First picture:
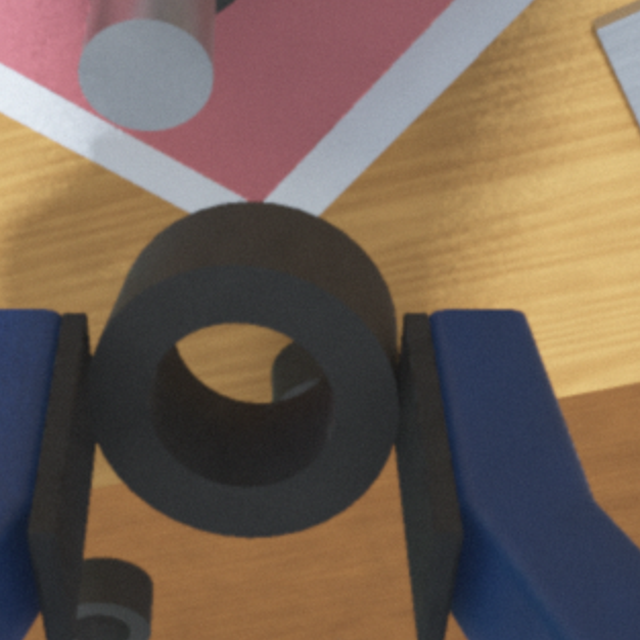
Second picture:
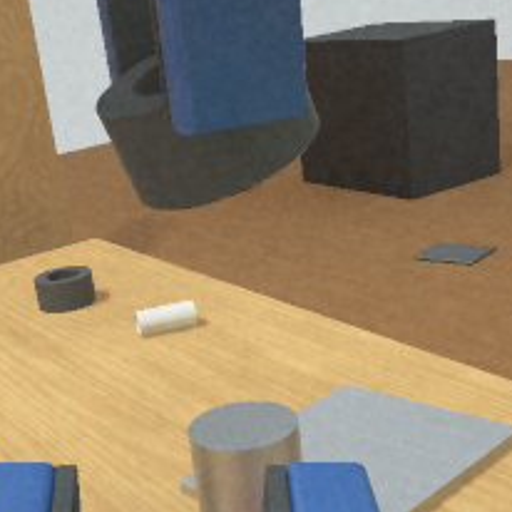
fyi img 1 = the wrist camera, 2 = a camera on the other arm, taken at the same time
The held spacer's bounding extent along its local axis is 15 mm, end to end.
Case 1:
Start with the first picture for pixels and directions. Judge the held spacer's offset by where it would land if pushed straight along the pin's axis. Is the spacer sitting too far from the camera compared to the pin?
Yes
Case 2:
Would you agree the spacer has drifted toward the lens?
No
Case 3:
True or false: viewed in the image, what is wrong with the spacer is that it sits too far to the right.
True
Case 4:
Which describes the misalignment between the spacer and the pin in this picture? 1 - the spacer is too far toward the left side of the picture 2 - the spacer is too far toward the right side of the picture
2
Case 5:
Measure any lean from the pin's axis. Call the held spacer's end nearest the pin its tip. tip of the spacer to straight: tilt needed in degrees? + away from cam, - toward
-17°
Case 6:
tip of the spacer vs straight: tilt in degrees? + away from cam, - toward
+17°
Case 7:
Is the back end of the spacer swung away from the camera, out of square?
No
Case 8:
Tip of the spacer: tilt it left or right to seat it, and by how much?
Left by 7°
